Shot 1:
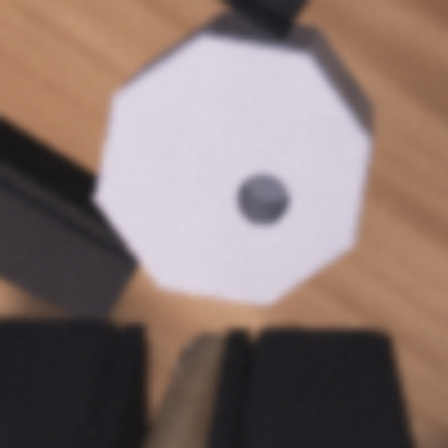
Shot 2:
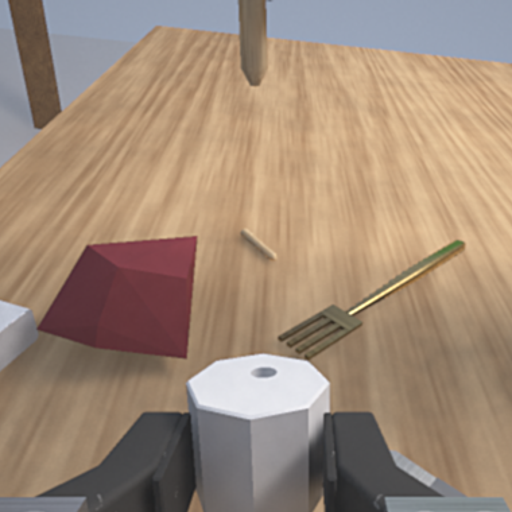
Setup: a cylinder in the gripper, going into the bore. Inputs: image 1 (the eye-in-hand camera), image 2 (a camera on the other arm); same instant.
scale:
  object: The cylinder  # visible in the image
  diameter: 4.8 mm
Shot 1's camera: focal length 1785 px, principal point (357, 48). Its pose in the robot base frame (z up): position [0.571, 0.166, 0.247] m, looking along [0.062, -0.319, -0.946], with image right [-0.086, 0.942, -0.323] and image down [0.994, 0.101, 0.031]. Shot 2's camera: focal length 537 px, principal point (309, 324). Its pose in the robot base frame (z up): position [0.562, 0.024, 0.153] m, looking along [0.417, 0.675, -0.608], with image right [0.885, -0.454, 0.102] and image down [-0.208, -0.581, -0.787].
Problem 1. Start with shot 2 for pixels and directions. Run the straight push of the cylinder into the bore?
Yes. It's lined up and straight, so push it straight in.
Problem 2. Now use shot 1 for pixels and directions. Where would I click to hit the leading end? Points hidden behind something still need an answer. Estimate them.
(214, 352)
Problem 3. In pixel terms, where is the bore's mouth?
(263, 199)
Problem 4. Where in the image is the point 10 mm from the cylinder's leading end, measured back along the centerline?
(201, 394)
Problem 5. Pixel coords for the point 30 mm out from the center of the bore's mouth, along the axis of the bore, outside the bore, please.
(241, 268)
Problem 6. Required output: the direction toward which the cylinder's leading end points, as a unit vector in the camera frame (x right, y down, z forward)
[0.01, -0.12, 0.99]
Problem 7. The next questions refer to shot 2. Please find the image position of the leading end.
(254, 86)
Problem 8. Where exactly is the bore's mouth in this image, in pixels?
(263, 372)
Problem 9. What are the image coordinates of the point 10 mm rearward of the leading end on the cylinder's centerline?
(252, 22)
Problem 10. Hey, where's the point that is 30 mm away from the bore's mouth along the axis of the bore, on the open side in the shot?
(259, 231)
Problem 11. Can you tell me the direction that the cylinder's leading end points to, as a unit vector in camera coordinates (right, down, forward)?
[0.00, 0.94, 0.34]
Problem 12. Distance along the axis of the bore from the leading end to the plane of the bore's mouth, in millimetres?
55.9 mm
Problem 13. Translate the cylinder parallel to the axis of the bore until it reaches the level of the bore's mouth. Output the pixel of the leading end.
(263, 372)
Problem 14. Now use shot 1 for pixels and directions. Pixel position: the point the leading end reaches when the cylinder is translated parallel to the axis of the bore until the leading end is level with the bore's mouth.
(263, 199)
